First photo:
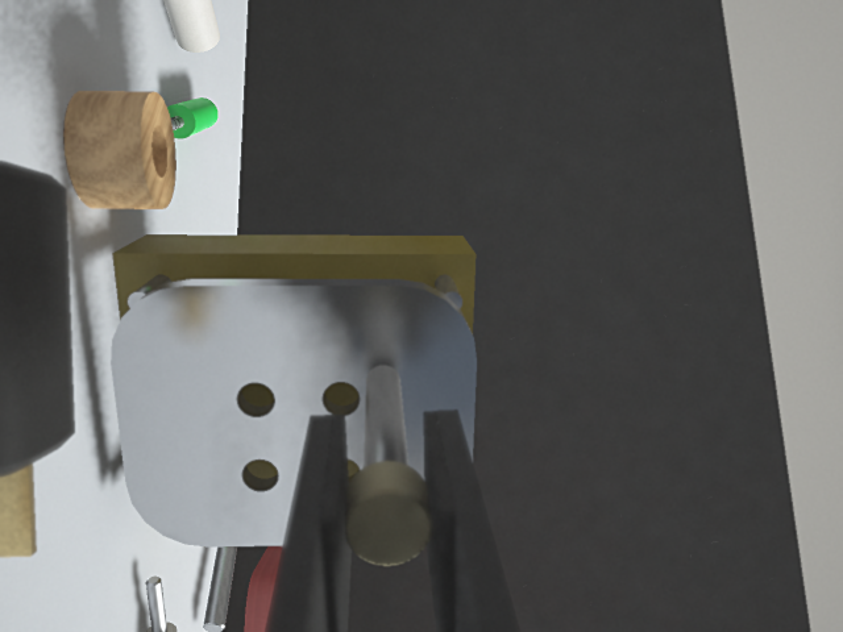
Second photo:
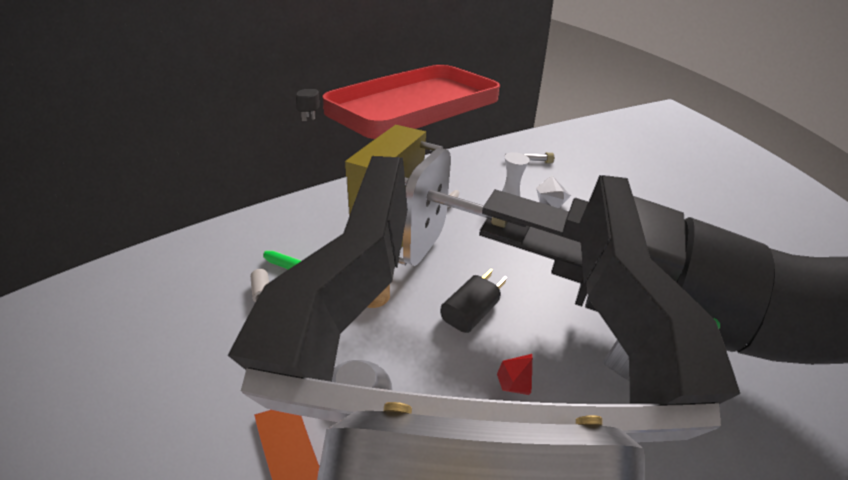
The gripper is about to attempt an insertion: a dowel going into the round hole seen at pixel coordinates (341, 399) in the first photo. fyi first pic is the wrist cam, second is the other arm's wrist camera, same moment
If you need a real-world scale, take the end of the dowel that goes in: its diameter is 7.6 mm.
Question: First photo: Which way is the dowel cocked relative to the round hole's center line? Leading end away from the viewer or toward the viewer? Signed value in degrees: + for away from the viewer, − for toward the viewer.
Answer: 0
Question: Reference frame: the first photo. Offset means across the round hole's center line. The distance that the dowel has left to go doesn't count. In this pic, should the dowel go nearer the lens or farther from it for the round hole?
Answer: Farther
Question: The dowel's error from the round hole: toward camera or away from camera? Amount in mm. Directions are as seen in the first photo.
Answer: Toward camera, 6.0 mm.
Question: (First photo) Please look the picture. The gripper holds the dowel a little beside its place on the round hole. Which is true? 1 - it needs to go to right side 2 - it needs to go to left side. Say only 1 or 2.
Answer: 2
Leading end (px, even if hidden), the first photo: (383, 380)
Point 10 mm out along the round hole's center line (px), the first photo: (339, 417)
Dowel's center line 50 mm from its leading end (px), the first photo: (387, 499)
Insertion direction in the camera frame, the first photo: [-0.06, -0.30, 0.95]
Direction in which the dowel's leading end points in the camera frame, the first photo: [-0.06, -0.30, 0.95]
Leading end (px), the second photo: (428, 194)
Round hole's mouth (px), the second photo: (428, 201)
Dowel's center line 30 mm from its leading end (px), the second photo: (468, 206)
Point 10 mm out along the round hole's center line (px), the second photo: (441, 205)
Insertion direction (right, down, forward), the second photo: [-0.90, -0.30, 0.31]
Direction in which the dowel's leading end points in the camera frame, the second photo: [-0.90, -0.30, 0.31]
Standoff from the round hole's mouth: 2.3 mm
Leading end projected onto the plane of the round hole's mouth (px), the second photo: (425, 193)
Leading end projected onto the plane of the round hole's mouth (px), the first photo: (383, 376)
